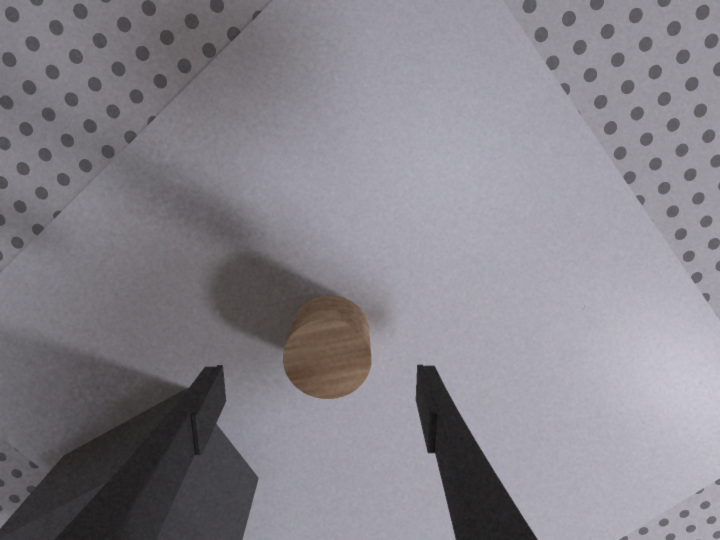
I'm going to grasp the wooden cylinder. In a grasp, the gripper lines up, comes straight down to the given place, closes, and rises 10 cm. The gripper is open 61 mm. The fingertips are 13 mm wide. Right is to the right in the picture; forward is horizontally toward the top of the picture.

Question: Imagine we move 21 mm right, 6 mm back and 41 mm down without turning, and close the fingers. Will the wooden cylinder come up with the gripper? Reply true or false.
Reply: false

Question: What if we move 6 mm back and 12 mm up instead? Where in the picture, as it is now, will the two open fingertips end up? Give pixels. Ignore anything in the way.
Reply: [216, 421] and [420, 420]

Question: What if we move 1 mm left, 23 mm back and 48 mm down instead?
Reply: [255, 371] and [397, 370]
